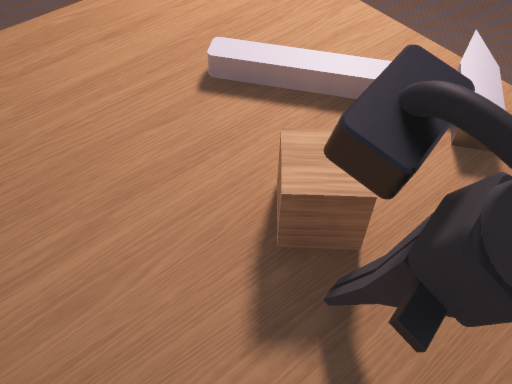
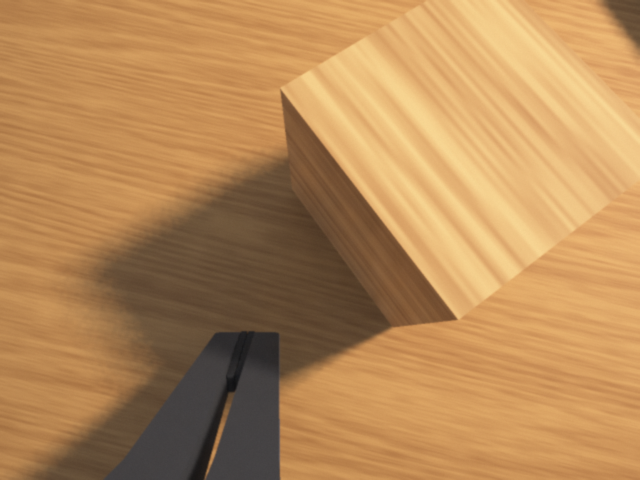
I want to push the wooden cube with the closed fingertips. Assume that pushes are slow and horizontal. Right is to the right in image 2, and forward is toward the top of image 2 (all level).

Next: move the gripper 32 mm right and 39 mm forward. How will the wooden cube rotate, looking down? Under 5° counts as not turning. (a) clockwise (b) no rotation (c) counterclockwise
a

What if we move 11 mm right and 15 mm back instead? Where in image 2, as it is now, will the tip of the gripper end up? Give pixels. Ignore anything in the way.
[285, 393]

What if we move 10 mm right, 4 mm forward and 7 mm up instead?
[282, 324]
